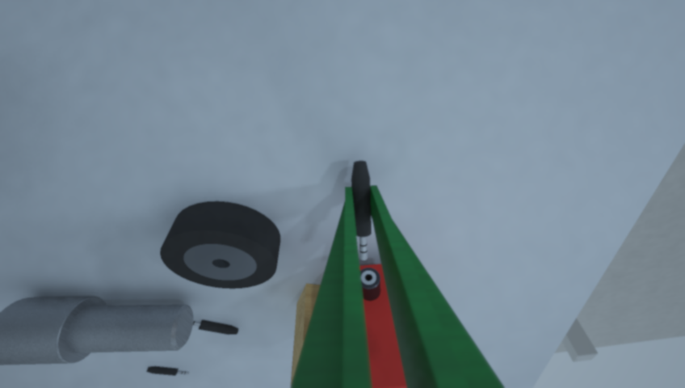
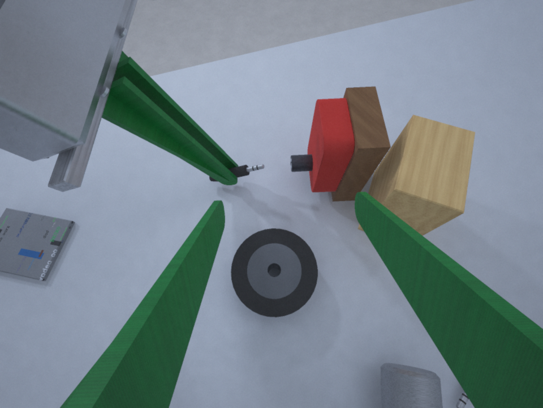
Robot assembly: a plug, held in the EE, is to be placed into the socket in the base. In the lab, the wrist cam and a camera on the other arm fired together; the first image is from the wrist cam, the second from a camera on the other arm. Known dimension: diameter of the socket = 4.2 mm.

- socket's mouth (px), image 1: (368, 277)
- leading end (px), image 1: (363, 258)
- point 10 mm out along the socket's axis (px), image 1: (367, 267)
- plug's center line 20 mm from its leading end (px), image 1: (362, 220)
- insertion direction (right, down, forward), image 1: [0.11, 0.69, 0.71]
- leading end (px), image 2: (263, 166)
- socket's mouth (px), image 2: (291, 163)
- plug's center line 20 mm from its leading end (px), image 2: (240, 171)
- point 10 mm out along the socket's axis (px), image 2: (277, 164)
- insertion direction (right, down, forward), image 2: [1.00, -0.05, 0.00]
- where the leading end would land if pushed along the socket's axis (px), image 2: (291, 164)
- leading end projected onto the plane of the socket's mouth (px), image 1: (366, 279)
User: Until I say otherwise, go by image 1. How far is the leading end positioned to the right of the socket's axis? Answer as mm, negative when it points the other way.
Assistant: -1.5
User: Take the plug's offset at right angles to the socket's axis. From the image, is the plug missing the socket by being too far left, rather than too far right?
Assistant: Yes
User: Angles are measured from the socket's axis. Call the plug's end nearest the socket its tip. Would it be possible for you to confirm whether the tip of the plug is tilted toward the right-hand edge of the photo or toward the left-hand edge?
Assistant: It is tilted toward the left-hand edge.
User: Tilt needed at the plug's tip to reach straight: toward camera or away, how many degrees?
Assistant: Away, 24.3°
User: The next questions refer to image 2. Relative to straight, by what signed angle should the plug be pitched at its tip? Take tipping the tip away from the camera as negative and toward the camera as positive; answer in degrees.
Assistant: -22.7°
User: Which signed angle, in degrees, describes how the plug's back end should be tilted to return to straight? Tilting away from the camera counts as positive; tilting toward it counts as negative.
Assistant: -22.7°
